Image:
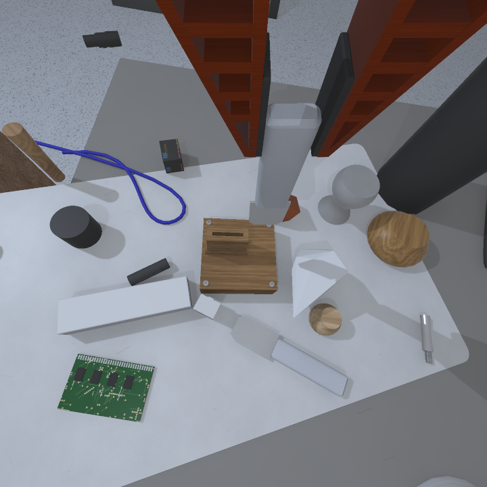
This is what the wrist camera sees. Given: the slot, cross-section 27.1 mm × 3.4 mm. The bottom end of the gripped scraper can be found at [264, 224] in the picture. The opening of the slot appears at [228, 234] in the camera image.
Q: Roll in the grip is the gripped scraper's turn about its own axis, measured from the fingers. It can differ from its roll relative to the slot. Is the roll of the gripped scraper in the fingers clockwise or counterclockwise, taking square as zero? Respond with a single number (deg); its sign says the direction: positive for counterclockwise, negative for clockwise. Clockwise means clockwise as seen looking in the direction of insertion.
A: 0

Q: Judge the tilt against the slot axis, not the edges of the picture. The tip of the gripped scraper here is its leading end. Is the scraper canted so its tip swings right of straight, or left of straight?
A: Right

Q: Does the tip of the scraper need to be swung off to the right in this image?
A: No.

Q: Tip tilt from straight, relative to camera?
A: 8° away from the camera.

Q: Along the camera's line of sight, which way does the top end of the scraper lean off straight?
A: Toward the camera
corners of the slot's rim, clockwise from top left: [212, 231], [243, 232], [243, 236], [212, 235]
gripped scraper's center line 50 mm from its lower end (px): [271, 196]
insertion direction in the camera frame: [-0.11, 0.36, 0.93]
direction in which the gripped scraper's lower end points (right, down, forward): [0.00, 0.25, 0.97]
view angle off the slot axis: 23°
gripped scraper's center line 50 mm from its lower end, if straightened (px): [280, 188]
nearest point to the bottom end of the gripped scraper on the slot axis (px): [229, 220]
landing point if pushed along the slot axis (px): [259, 237]
